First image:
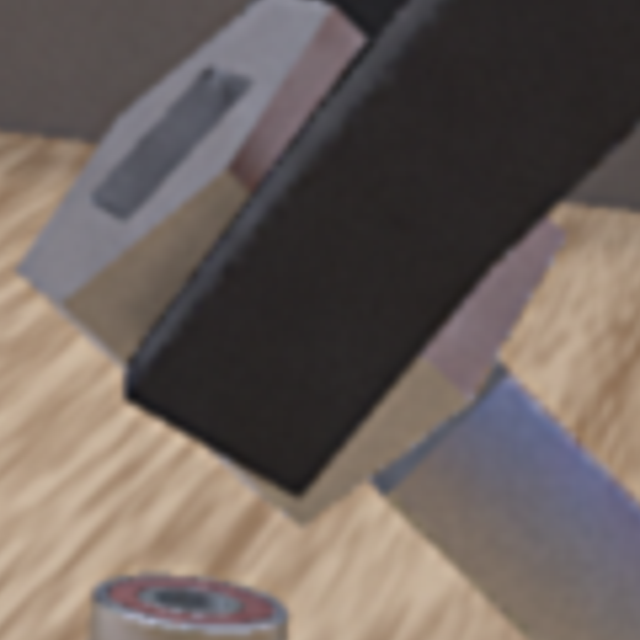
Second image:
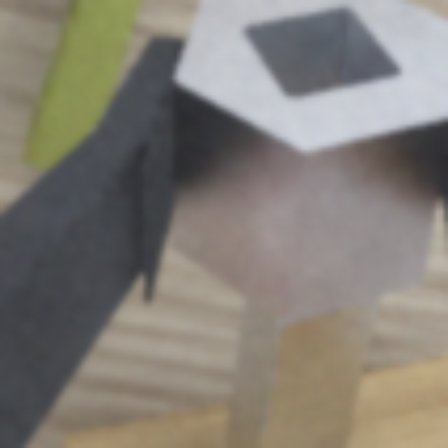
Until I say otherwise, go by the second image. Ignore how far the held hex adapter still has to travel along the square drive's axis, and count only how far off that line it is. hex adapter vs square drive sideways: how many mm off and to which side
2 mm, left
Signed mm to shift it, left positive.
-2 mm
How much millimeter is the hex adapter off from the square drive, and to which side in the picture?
2 mm to the left
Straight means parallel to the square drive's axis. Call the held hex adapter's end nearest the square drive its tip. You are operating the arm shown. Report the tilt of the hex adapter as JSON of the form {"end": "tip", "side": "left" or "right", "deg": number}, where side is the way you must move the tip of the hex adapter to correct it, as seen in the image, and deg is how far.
{"end": "tip", "side": "left", "deg": 2.3}
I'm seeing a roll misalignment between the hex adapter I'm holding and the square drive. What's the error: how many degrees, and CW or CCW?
5.2° CCW
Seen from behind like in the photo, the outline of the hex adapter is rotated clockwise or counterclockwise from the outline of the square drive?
counterclockwise
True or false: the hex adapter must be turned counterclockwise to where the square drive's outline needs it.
False
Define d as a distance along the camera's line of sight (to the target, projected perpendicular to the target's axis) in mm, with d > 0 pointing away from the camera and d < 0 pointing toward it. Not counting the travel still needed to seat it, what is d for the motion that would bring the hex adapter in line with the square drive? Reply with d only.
2
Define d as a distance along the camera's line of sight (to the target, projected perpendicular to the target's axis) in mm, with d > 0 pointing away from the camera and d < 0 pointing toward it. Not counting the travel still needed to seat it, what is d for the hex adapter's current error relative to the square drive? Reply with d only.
-2
